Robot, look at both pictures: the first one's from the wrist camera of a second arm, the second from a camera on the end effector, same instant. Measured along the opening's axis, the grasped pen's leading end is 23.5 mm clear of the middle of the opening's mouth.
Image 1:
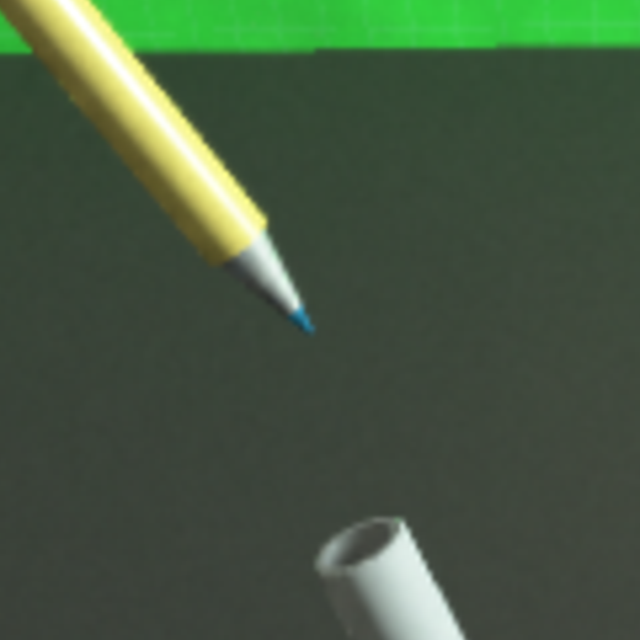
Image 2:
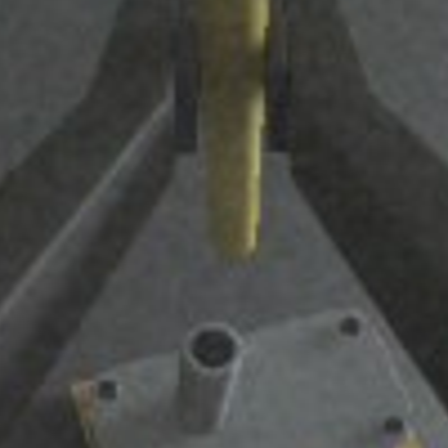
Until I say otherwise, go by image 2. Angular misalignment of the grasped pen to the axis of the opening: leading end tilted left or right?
Right
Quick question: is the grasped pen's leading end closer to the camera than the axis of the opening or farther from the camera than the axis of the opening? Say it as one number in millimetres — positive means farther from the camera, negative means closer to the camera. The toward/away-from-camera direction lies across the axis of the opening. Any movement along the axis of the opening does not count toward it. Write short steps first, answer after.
Image 2: leading end at (232, 260), opening at (213, 348)
Image 1: leading end at (310, 331), opening at (357, 545)
Let g be the gap along the axis, d the offset away from image 2's camera, and s the offset to the right in image 2
s ≈ 0.0 mm
In image 2 it looks 15.6 mm out along the axis: 0.4 g + 0.92 d = 15.6
In image 1 it looks 22.6 mm out along the axis: 0.91 g + 0.17 d - 0.37 s = 22.6
Solving: g = 23.6 mm, d = 6.7 mm
Answer: 6.7
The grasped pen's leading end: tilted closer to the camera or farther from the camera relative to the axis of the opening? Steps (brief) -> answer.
If it were straight, the grasped pen would be seen about 28° from end-on
It's seen about 18° from end-on
Its tail end leans 28 - 18 = 10° closer to the camera, so its leading end points farther from the camera
Answer: Farther
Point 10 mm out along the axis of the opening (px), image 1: (318, 470)
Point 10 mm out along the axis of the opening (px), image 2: (217, 326)
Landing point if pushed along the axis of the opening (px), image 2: (220, 316)
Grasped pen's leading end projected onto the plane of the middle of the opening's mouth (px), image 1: (402, 509)
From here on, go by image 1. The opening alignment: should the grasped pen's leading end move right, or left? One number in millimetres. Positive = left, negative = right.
6.1
